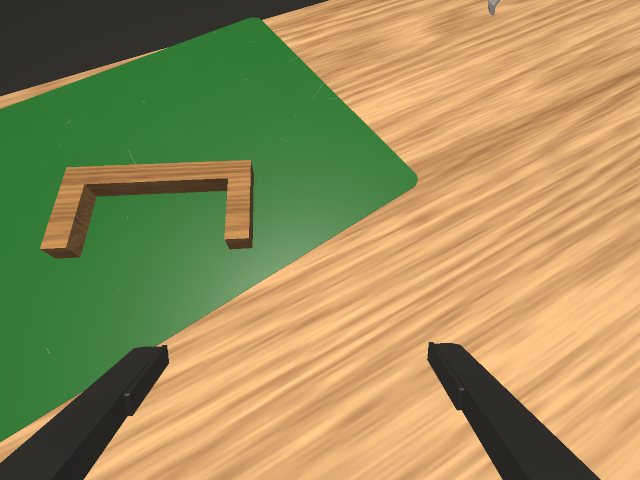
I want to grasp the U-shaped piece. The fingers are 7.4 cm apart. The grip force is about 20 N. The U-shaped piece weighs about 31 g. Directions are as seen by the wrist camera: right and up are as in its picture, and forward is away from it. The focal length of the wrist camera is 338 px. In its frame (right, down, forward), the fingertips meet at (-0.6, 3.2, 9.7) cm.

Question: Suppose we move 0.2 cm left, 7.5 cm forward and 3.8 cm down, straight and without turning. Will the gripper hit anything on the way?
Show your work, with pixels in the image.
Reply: Path of the gripper's tip: (299, 352) to (304, 377)
Height above the table: 10.8 cm to 2.4 cm
Nothing is in the way.
Answer: No

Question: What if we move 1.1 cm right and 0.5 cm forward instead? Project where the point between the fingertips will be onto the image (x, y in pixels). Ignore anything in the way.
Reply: (337, 346)

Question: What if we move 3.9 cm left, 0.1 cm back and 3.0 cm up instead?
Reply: (159, 246)

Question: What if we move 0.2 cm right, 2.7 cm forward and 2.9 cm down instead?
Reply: (310, 406)

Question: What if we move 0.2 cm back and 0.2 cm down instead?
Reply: (299, 361)
